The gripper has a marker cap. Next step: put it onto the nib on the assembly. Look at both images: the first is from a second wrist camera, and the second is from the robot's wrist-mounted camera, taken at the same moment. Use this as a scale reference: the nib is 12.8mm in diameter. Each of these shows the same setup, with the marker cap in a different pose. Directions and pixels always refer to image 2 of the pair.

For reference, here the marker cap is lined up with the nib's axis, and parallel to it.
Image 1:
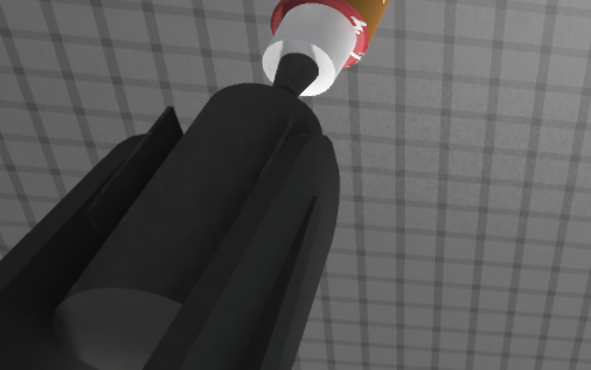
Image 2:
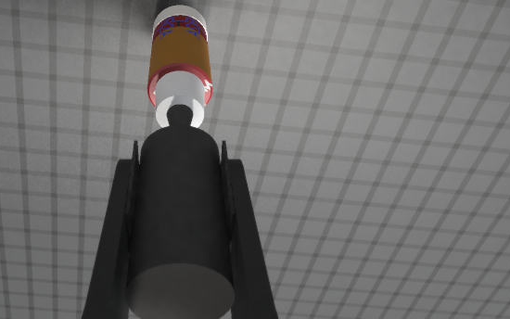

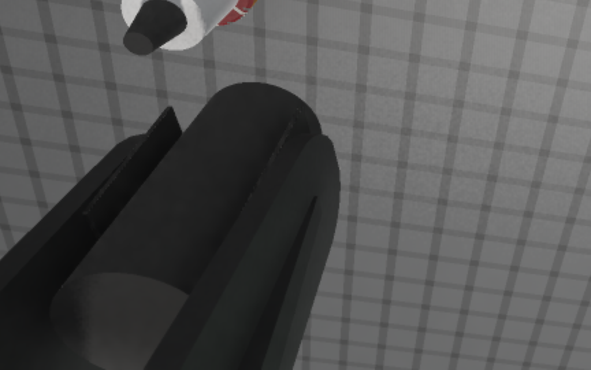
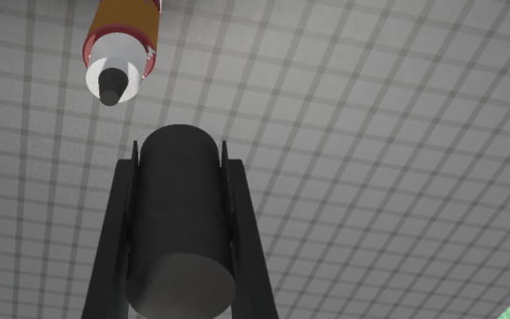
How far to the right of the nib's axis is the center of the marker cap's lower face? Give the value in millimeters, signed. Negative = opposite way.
15.4
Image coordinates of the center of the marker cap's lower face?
[179, 155]
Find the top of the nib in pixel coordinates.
[109, 98]
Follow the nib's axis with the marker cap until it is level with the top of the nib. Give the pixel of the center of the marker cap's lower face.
[179, 153]

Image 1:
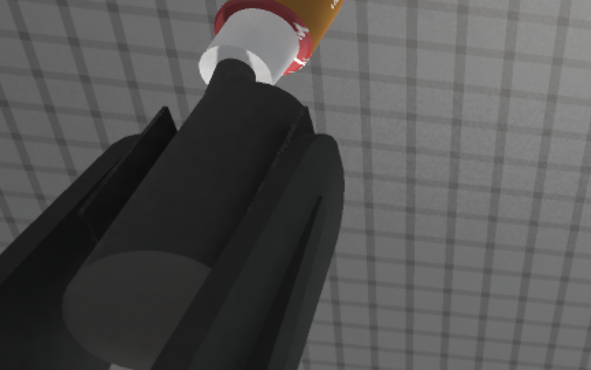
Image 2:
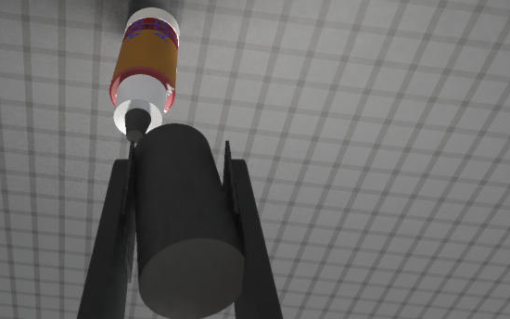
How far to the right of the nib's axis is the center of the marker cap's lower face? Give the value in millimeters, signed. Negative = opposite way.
8.5
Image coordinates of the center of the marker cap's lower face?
[171, 156]
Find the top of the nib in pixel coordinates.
[134, 136]
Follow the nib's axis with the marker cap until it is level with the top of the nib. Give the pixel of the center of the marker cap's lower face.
[172, 137]

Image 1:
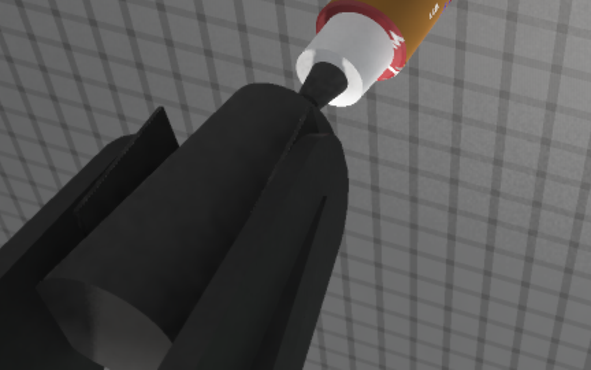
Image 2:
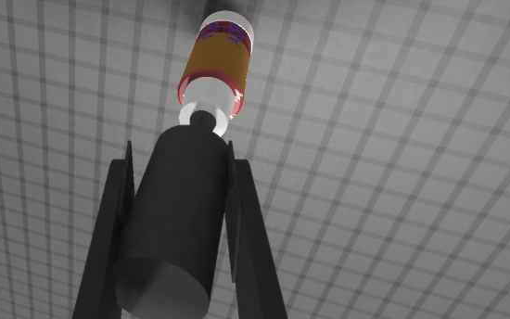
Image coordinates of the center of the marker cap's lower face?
[193, 154]
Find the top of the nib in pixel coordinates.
[198, 139]
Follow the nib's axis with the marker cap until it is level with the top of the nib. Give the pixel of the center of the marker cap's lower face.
[198, 137]
